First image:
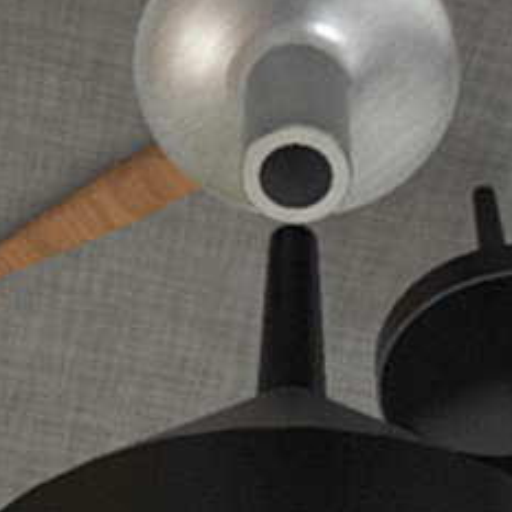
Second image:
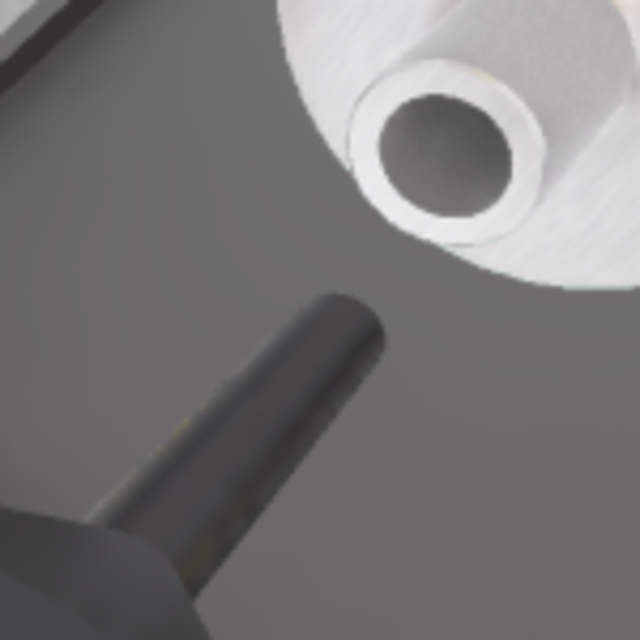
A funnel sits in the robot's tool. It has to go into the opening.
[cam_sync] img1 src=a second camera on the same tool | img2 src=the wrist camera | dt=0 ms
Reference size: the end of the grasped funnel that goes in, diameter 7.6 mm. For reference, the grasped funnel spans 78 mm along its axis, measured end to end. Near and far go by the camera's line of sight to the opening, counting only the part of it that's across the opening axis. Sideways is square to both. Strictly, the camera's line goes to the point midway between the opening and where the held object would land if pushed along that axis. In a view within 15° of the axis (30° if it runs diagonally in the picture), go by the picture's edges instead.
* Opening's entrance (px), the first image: (295, 176)
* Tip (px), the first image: (293, 244)
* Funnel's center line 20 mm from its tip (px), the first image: (291, 349)
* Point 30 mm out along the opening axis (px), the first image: (294, 314)
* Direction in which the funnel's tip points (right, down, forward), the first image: [0.00, -0.70, 0.72]
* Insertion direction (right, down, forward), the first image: [0.00, -0.70, 0.72]
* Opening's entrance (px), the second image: (445, 157)
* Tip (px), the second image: (340, 334)
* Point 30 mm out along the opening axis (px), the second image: (271, 341)
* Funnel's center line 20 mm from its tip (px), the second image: (203, 487)
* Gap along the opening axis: 21.5 mm
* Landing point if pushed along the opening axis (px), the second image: (456, 204)
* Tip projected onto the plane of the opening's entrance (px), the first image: (294, 151)
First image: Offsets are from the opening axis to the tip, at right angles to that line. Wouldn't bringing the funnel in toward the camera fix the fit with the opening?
No
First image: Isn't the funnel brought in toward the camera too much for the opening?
Yes
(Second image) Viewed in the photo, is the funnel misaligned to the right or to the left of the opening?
Right
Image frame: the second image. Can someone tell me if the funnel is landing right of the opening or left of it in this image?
It's landing right of it.
